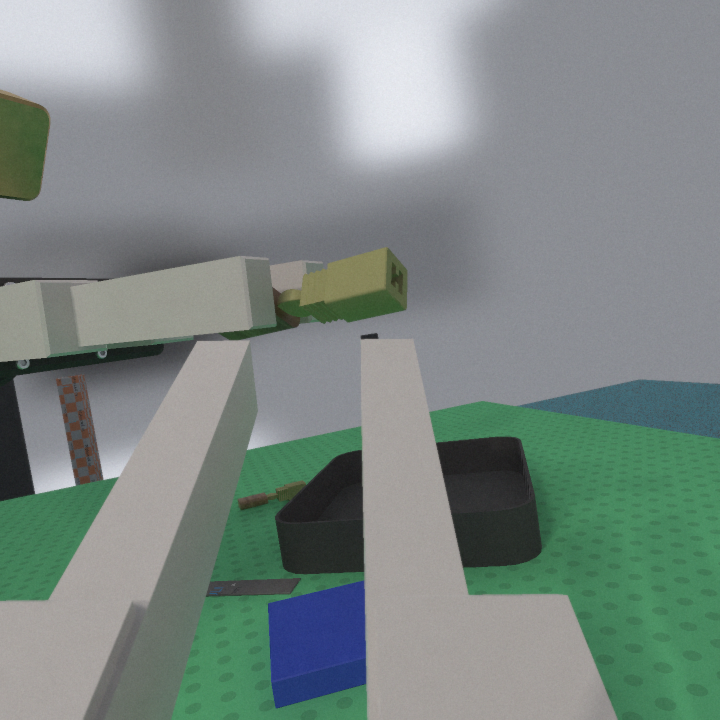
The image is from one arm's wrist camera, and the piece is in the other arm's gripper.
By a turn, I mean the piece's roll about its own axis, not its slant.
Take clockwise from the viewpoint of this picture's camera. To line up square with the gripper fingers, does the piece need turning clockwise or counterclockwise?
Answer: Counterclockwise
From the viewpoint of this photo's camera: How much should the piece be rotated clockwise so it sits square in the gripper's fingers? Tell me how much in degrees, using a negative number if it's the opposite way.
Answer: -29
